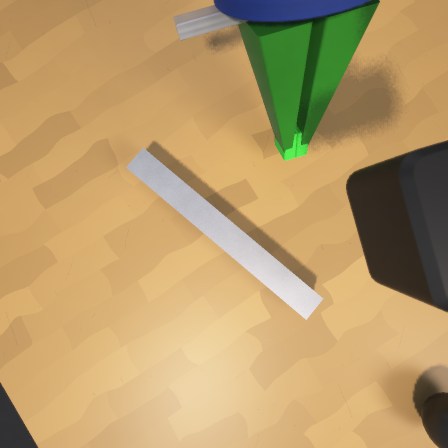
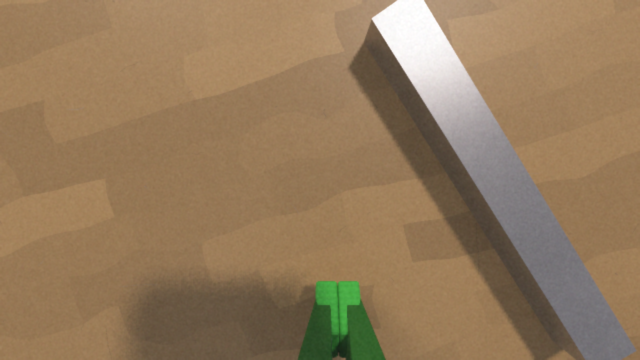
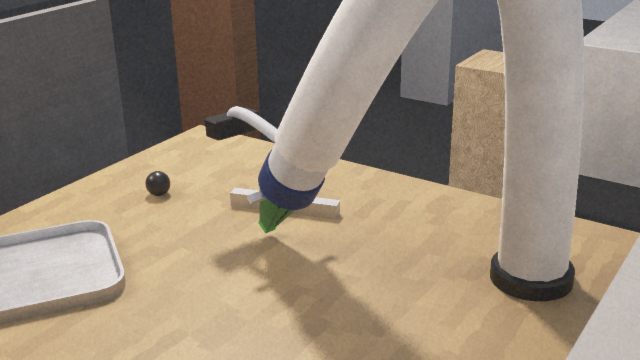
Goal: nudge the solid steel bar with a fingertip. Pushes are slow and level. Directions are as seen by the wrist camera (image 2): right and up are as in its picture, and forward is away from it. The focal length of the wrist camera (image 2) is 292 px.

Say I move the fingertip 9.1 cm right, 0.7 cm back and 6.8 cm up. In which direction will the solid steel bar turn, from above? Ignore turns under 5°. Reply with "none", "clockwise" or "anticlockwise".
clockwise

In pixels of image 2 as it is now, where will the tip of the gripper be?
(594, 111)
